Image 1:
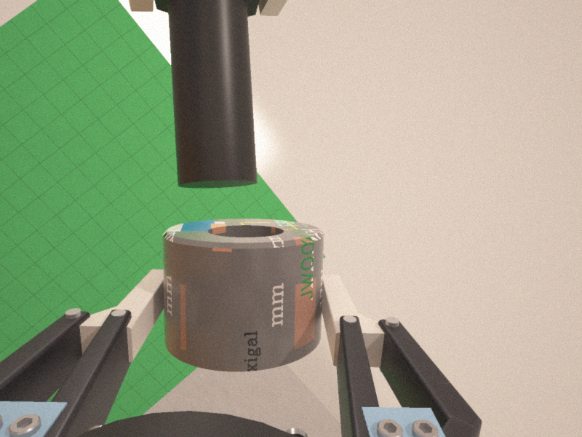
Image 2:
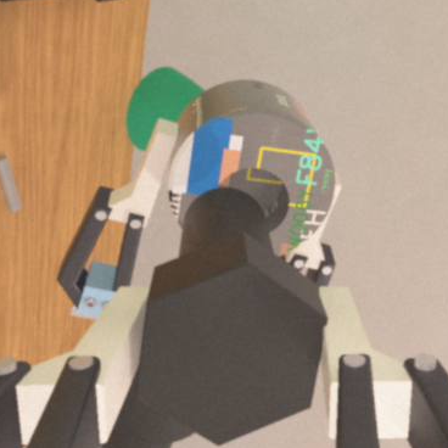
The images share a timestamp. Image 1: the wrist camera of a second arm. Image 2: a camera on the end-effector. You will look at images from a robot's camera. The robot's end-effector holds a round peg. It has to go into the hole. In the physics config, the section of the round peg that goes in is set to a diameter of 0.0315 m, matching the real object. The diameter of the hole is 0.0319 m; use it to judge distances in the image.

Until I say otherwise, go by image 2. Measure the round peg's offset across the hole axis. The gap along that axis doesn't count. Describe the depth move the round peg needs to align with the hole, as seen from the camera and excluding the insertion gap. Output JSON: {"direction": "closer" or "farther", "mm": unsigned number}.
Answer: {"direction": "farther", "mm": 1.2}

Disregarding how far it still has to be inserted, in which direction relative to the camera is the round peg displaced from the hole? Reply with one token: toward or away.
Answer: toward

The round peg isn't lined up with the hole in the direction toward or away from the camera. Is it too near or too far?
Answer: Too near

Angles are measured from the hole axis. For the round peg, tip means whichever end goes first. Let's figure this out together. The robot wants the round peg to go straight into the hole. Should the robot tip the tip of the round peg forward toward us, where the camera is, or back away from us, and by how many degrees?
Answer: Forward toward us, 8 degrees.

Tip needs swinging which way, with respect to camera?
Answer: Toward the camera.

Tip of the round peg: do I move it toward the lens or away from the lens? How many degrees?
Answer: Toward the lens, 8°

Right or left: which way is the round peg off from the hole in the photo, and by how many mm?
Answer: Left, 11.7 mm
